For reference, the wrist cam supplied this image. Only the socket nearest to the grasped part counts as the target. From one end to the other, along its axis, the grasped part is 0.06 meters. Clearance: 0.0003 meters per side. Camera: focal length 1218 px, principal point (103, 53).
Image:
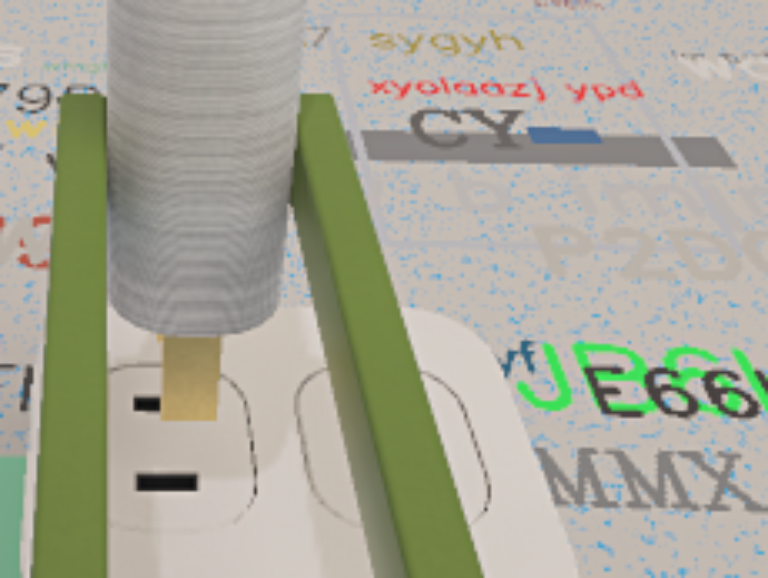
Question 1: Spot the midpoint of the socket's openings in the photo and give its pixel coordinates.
(165, 441)

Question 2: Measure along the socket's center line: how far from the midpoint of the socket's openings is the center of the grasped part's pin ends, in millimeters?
13 mm

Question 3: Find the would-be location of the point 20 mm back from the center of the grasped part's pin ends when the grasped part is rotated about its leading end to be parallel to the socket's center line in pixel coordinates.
(191, 244)

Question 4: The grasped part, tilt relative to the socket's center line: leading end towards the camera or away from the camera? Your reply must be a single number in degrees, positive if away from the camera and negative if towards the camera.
0

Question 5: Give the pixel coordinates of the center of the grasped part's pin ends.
(185, 378)

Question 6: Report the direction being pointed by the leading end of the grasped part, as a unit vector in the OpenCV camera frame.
[0.00, 0.87, 0.49]

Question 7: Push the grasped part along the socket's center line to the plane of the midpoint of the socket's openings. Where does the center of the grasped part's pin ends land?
(181, 458)

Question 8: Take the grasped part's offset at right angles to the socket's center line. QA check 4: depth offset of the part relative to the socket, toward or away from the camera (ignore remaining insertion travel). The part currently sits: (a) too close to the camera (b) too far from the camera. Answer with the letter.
a

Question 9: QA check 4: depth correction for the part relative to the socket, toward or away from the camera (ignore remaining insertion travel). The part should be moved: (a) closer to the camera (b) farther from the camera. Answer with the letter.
b

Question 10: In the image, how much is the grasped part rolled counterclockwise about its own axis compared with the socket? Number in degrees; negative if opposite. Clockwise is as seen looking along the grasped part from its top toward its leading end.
0

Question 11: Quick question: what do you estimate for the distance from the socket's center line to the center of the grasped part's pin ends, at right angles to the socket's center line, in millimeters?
3
